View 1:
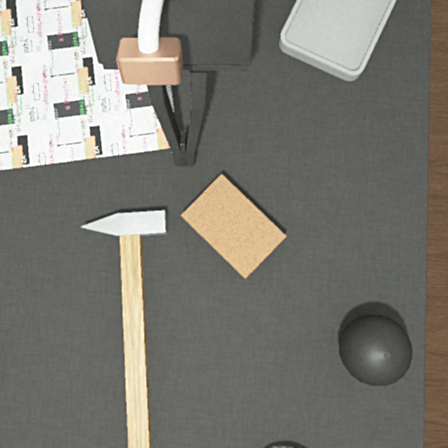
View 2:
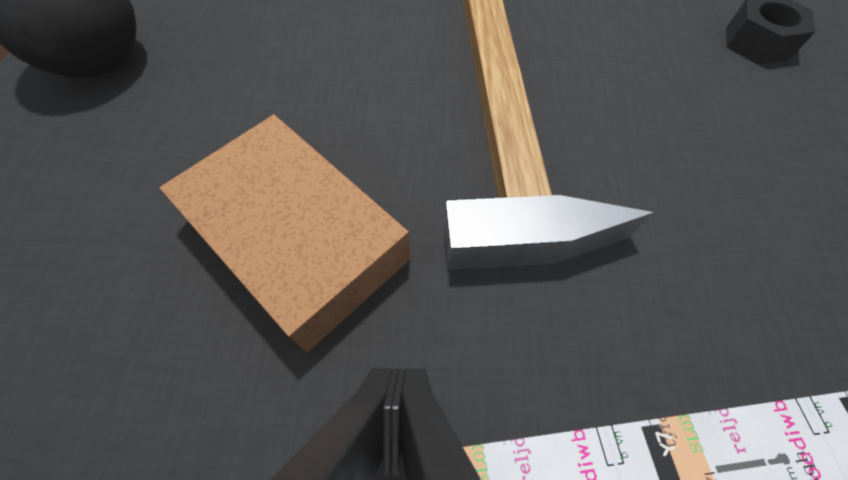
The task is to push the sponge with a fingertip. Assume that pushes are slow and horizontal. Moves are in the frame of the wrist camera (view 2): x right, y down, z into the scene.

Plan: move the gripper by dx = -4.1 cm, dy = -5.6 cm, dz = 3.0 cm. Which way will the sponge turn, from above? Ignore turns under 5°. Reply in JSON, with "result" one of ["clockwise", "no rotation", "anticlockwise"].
{"result": "no rotation"}
